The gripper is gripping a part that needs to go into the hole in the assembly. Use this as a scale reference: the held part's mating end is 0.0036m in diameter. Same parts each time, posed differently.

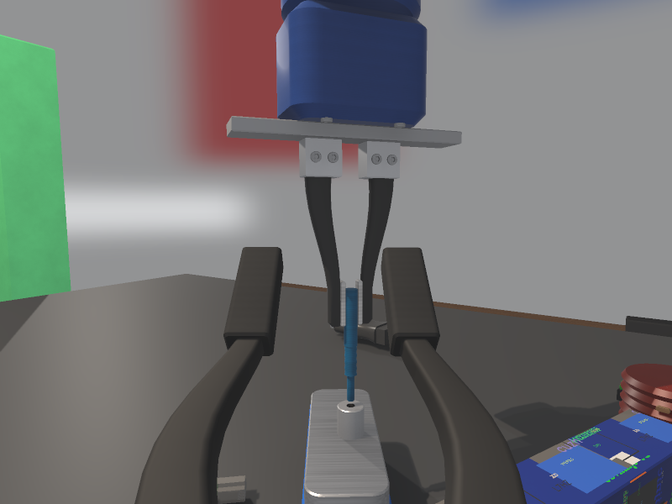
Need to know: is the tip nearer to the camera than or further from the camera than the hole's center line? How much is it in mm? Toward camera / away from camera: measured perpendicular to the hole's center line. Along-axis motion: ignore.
0.0 mm
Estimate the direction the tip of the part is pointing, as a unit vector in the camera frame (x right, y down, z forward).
[0.00, 0.99, 0.10]

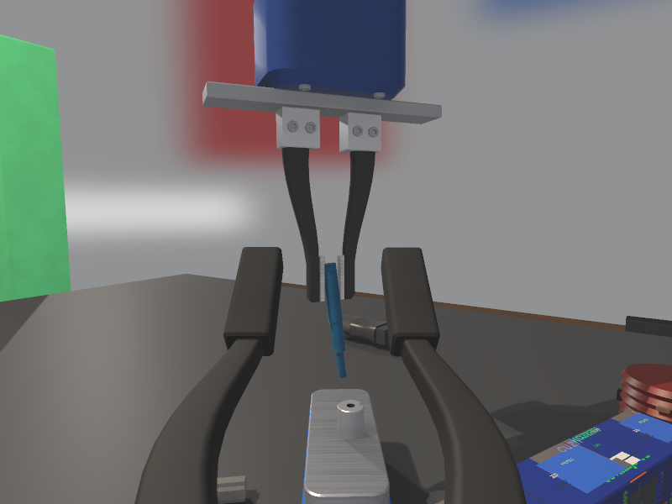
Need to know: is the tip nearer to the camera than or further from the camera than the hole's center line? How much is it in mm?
1.9 mm nearer
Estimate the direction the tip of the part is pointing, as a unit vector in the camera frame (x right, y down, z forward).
[0.12, 0.99, 0.10]

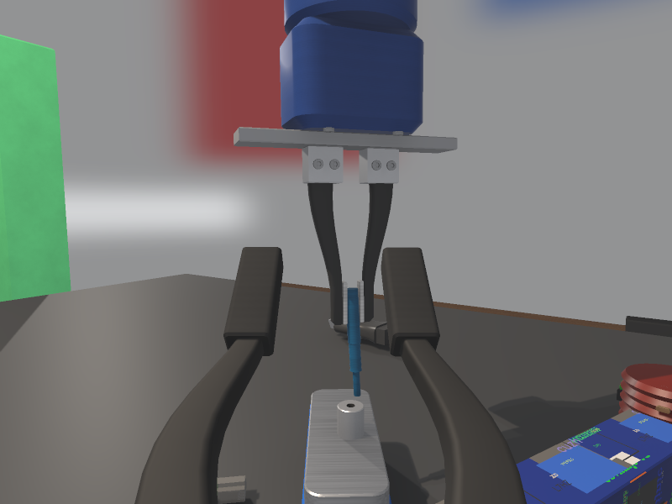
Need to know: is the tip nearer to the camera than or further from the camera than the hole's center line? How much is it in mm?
9.8 mm further
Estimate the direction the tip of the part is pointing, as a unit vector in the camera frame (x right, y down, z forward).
[0.06, 1.00, 0.08]

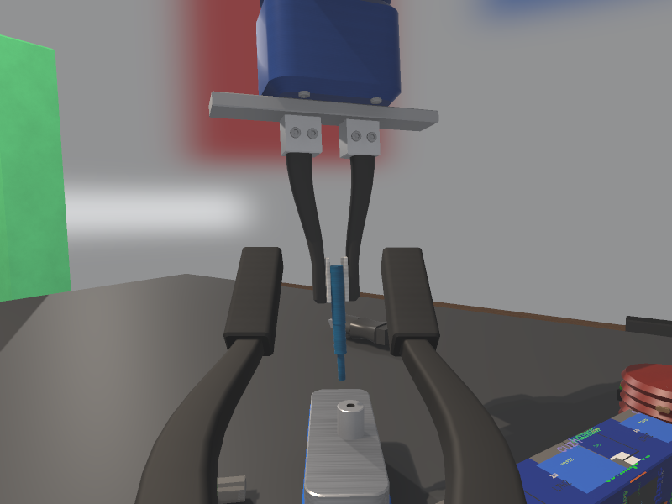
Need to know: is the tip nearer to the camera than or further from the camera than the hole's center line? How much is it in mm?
1.8 mm nearer
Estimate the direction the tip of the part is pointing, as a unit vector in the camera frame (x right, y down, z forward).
[0.05, 1.00, 0.08]

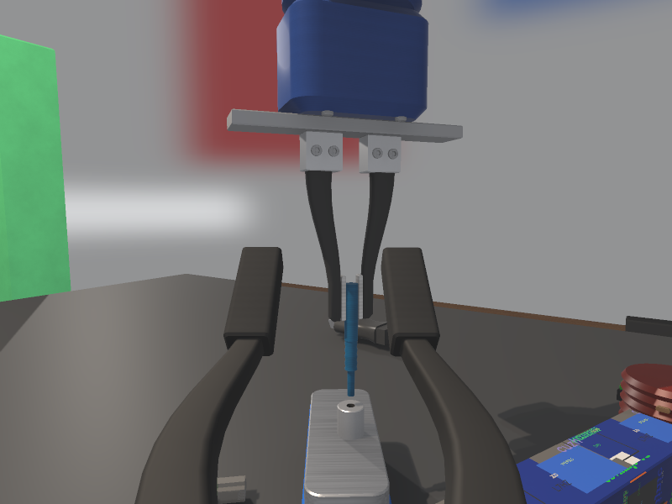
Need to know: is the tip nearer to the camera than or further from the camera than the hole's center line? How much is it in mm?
0.2 mm nearer
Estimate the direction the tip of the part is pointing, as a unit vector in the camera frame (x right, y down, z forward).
[0.00, 0.99, 0.10]
